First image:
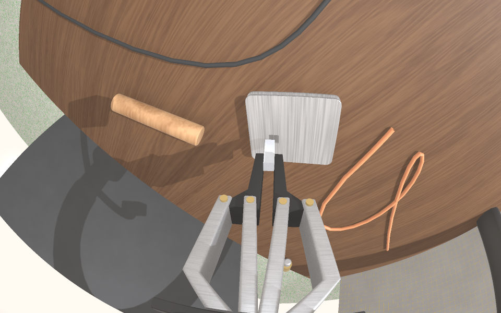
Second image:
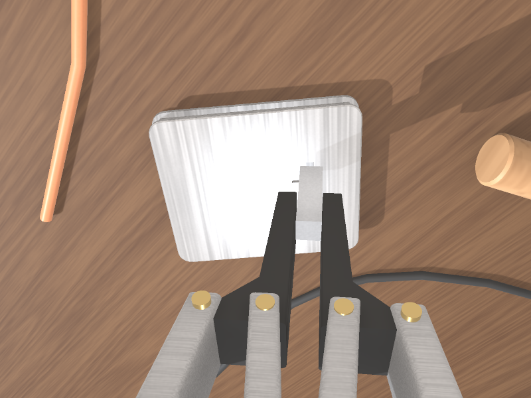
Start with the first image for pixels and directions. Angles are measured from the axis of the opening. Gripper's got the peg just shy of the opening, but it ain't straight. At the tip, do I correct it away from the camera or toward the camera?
Toward
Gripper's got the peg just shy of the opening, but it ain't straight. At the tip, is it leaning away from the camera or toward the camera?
Away
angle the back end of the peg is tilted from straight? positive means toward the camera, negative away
+4°
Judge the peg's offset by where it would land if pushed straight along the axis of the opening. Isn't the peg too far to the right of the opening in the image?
No
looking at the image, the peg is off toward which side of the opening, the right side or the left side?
the left side
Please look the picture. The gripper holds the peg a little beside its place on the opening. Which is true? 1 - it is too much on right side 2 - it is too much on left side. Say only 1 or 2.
2
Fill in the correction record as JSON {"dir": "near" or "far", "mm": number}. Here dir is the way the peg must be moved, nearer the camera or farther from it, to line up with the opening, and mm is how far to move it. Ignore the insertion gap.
{"dir": "near", "mm": 2.1}
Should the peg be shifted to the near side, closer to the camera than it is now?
Yes
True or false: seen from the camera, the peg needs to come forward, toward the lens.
True
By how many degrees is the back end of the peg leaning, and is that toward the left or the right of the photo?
6°, toward the right.
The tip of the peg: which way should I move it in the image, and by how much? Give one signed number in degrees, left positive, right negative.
-6°
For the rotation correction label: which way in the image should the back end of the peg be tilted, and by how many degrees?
Left, 6°
